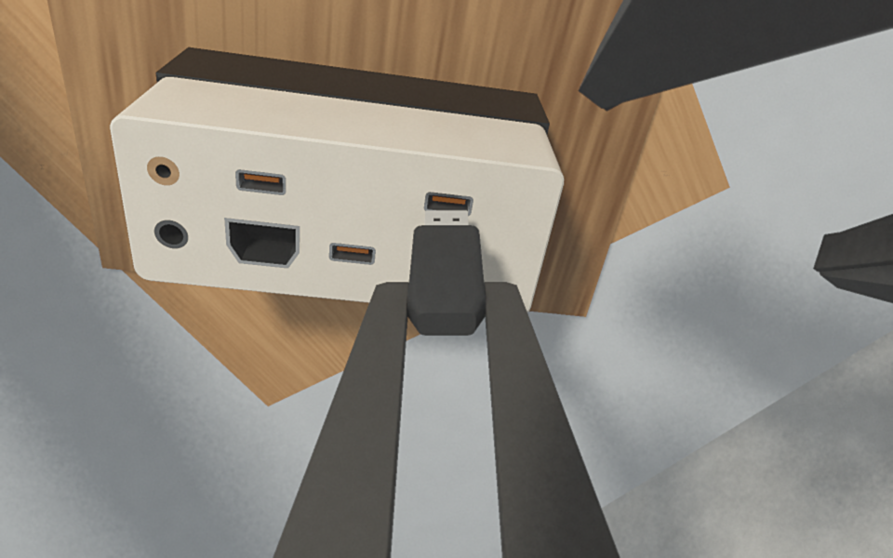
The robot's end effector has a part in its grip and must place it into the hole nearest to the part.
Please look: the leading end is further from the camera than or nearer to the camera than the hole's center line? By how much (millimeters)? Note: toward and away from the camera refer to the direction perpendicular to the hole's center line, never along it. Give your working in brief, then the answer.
Leading end at (446, 217), hole at (448, 204)
Gap along the axis ≈ 6.9 mm
Pushed straight in, it lands at (446, 206)
Its miss has a component of 1.8 px further from the camera
Scale that way ≈ 3.04 px/mm
Offset = 1.8 / 3.04 = 0.6 mm
Answer: Further, 0.6 mm
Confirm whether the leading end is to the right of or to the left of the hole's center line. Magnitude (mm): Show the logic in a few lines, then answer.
Leading end at (446, 217), hole at (448, 204)
Gap along the axis ≈ 6.9 mm
Pushed straight in, it lands at (446, 206)
Its miss has a component of 2.5 px to the left
Scale that way ≈ 3.41 px/mm
Offset = 2.5 / 3.41 = 0.7 mm
Answer: Left, 0.7 mm
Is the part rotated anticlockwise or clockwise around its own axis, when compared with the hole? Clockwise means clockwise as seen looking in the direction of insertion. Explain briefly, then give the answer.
Across its leading end, its midline runs from (425, 217) to (467, 217)
Matched to the hole, that would run from (425, 214) to (467, 219)
So it's rolled about 8° anticlockwise
Answer: Anticlockwise
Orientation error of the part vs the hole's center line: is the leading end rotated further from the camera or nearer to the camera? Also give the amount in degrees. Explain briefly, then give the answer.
Leading end at (446, 217)
50 mm back along its center line: (446, 324)
If it were straight, that would be at (450, 327)
The difference has a component of 3.2 px nearer to the camera
At about 3.6 px/mm, that's 3.2 / 3.6 = 0.9 mm
Its back end leans asin(0.9 / 50) = 1° that way, so its leading end points further from the camera
Answer: Further, 1°
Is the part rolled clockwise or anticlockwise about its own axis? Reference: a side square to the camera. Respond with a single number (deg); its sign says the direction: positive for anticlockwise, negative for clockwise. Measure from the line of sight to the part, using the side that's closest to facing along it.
0
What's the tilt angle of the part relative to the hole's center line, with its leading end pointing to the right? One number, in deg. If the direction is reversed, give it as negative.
1
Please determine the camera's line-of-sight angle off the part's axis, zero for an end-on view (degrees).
28°
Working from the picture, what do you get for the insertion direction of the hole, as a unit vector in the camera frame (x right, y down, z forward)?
[-0.02, -0.56, 0.83]
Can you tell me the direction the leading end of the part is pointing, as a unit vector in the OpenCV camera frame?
[0.00, -0.55, 0.84]
